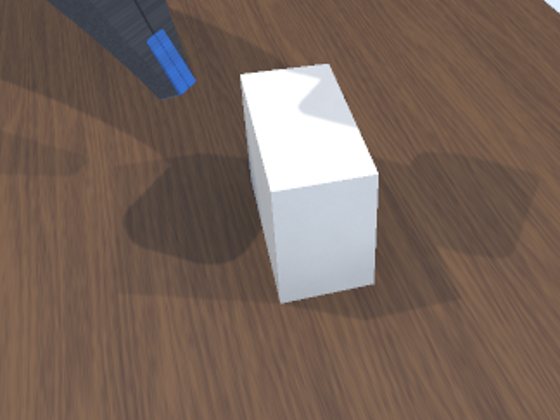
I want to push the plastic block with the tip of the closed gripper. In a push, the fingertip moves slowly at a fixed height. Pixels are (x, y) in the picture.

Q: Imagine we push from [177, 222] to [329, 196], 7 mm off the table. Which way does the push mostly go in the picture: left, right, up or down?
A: right

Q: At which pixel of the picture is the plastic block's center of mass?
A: [305, 177]

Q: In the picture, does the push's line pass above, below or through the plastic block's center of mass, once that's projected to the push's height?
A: Above it

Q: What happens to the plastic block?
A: It slides, and turns clockwise by about 45° (seen from above).
